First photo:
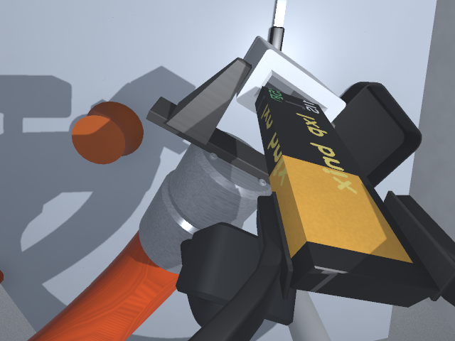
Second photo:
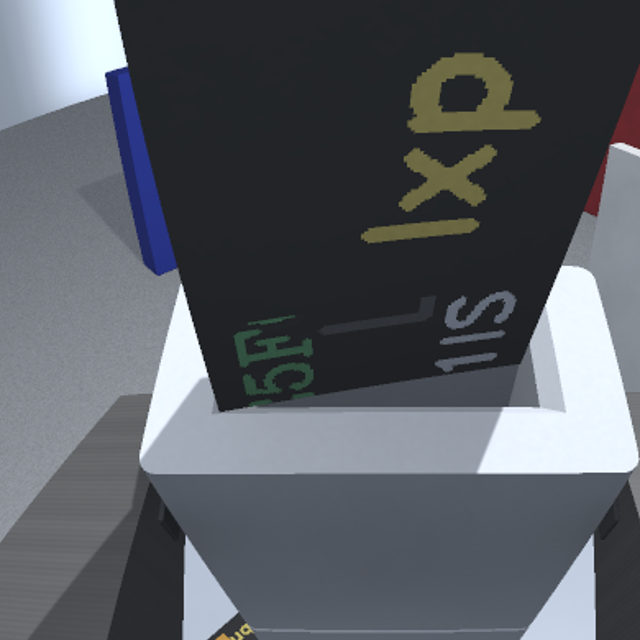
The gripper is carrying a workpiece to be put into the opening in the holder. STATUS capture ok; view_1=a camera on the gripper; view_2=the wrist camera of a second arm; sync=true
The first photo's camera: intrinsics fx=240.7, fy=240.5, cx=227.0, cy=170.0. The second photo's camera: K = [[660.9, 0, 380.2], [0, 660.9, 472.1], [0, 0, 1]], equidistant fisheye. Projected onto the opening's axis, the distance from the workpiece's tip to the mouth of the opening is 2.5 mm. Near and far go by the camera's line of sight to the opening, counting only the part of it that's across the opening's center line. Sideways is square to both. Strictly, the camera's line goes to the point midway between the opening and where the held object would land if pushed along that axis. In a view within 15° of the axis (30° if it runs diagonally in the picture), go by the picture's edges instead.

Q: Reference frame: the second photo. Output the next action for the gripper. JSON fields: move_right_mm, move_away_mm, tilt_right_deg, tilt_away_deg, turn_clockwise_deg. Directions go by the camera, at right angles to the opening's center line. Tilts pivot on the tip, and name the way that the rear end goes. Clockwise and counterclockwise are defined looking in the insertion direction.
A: {"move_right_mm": 2.3, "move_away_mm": 1.3, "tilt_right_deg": -4, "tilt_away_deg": 4, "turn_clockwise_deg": 13}

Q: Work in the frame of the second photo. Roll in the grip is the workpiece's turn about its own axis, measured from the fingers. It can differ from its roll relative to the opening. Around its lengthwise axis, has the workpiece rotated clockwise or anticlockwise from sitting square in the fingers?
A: Clockwise

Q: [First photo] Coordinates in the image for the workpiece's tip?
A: (286,104)

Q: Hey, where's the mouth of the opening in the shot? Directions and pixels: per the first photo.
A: (291,102)

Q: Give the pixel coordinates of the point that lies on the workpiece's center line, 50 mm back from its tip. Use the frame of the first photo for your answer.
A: (315,170)

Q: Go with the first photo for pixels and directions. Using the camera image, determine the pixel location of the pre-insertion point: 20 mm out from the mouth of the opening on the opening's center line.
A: (300,117)

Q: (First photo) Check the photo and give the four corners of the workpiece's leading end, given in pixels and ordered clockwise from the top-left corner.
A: (262,85), (318,104), (308,120), (254,103)

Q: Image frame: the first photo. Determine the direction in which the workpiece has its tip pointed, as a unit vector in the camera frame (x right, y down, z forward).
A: [0.00, -0.64, 0.77]

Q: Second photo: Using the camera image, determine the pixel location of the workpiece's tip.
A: (364,348)

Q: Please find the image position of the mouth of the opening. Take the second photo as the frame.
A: (388,353)

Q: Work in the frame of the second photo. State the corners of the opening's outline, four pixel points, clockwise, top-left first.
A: (246,319), (530,318), (543,395), (234,396)

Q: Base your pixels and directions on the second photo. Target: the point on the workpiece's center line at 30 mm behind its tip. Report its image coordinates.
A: (384,75)

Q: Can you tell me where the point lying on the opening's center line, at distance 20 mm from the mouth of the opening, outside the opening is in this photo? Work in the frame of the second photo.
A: (387,193)

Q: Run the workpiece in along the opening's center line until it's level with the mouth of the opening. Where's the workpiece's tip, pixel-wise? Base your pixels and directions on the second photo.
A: (365,364)

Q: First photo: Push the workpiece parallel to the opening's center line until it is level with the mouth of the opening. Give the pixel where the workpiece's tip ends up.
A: (285,102)

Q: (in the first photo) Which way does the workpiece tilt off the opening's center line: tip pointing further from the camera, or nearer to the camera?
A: Nearer

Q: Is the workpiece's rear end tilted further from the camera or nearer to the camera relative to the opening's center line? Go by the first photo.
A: Further

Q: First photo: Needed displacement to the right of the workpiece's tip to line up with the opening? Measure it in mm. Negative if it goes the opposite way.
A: 2

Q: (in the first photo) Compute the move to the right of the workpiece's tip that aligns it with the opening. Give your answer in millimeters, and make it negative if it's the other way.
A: 2
